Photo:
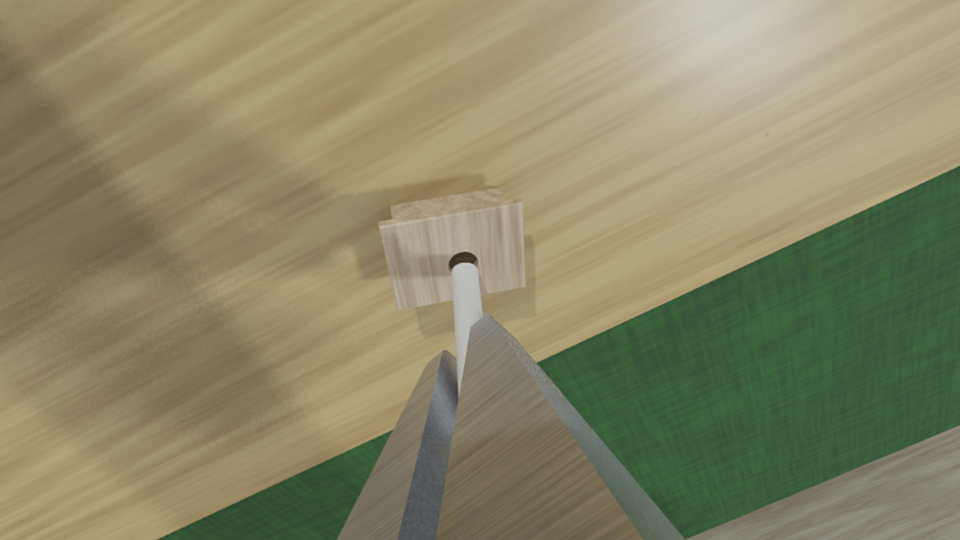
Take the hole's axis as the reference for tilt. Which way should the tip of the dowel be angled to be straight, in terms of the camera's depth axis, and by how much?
Away from the camera, 4.5°
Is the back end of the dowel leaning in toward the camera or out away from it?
away
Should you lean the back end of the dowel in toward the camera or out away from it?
toward
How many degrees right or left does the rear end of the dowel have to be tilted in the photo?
7.8° right.
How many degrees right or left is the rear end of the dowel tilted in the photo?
7.8° left.
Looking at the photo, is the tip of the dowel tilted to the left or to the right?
To the right.
